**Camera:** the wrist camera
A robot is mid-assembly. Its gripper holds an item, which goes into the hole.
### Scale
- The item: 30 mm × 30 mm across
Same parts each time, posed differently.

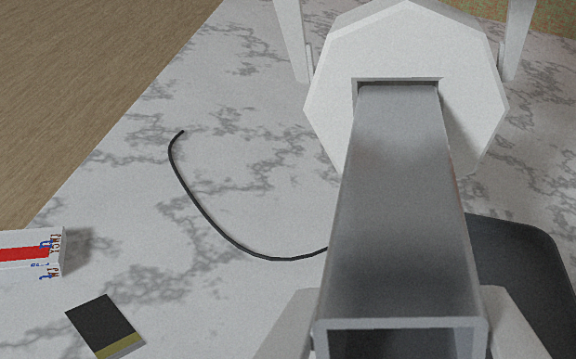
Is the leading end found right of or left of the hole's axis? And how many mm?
0.0 mm

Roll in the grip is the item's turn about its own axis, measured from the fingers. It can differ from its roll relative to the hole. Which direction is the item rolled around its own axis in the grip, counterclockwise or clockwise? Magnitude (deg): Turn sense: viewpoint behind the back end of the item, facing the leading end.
0.0°

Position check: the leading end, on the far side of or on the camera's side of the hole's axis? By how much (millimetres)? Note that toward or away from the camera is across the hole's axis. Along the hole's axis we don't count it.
0.0 mm

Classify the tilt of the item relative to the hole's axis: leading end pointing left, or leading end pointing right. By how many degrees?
0.0°

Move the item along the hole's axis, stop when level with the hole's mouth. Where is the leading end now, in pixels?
(398, 120)

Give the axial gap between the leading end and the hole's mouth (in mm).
1.3

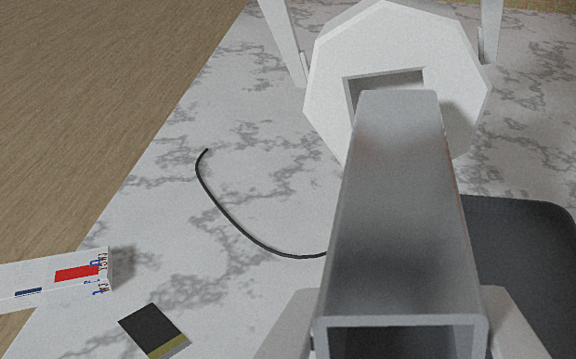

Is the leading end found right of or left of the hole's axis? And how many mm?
3.5 mm right

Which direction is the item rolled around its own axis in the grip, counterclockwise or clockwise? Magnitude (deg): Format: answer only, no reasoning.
0.0°

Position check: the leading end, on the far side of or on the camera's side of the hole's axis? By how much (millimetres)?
1.1 mm to the camera's side

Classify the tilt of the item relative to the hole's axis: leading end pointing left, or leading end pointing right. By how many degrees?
0.0°

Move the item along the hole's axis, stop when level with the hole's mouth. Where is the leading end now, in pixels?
(398, 109)

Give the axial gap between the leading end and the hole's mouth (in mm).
18.7

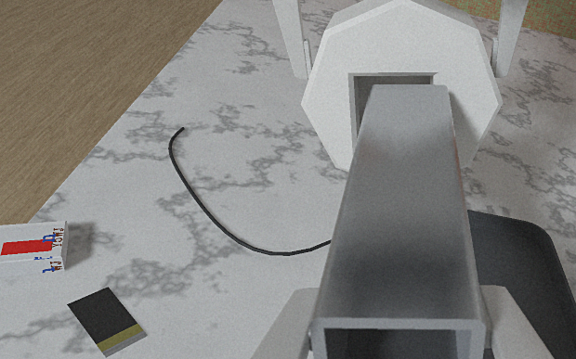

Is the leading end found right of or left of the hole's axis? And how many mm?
6.0 mm right

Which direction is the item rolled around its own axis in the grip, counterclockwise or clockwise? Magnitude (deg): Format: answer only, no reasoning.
0.0°

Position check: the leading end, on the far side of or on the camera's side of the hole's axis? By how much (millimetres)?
0.2 mm to the camera's side

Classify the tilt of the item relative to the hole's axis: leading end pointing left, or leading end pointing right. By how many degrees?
2.3° right

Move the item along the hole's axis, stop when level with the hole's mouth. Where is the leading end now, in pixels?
(408, 114)

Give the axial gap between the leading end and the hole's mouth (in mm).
7.0

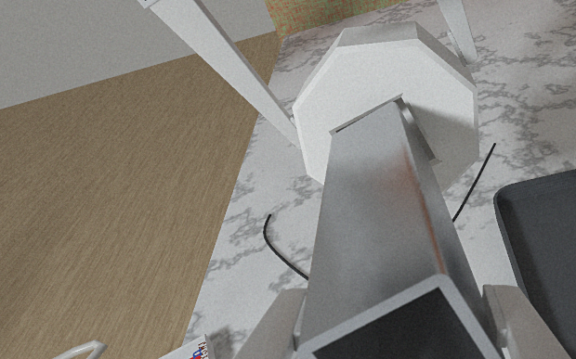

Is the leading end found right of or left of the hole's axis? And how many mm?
2.3 mm left

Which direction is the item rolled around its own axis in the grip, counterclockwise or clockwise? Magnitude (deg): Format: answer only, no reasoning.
28.9° counterclockwise

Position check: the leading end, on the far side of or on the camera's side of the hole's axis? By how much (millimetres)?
3.2 mm to the camera's side

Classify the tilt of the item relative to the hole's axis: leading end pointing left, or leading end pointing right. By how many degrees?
3.7° left

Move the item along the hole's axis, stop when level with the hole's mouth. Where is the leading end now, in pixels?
(381, 139)

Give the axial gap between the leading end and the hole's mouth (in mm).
9.6
